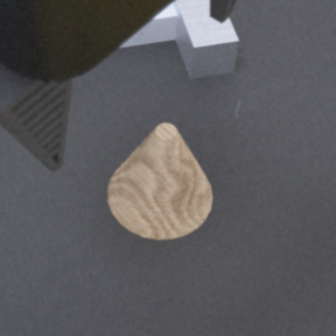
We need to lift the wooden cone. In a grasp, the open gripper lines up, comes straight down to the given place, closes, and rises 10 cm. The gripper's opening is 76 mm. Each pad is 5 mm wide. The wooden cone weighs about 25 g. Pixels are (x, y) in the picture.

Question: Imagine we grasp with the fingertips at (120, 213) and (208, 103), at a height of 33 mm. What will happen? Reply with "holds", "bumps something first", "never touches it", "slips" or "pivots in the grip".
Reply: holds
